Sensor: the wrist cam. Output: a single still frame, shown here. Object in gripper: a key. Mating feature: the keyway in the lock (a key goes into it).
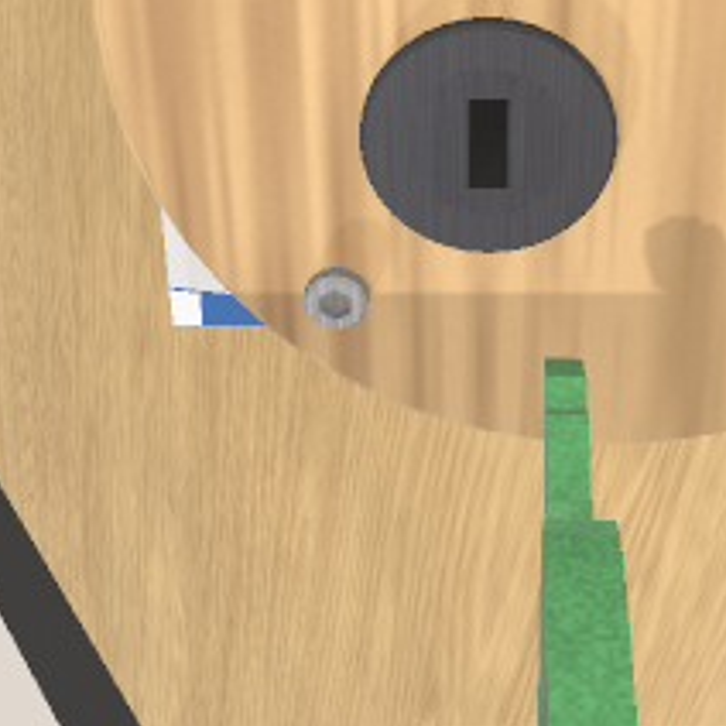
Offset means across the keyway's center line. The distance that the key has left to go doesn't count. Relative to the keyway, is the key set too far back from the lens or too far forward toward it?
Too far back from the lens, 6.3 mm.
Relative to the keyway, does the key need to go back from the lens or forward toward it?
Forward toward the lens, 6.3 mm.
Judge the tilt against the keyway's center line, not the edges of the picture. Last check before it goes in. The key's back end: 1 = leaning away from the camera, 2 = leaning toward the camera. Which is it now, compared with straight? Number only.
1
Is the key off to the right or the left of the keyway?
It's off to the right.
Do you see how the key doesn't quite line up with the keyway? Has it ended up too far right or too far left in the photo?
It's ended up too far right.
